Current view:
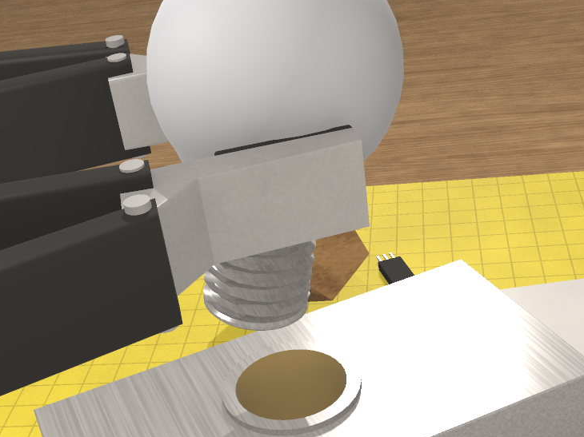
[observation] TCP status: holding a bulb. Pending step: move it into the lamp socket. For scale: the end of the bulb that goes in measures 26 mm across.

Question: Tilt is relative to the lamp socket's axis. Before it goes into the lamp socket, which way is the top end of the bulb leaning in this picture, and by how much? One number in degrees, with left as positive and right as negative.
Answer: -12.4°

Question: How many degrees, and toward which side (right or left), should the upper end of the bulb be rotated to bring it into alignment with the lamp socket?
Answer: 12.4° to the left

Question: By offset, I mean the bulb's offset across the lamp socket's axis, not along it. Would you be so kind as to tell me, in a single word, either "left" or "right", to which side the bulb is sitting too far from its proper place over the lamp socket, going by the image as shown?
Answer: left

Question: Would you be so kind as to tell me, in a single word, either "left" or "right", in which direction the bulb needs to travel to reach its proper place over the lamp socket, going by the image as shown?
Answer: right

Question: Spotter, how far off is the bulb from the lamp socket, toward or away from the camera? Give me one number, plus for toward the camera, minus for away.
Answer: -7.5 mm

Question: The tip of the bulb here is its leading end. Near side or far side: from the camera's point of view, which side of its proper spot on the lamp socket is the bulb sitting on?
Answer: Far side
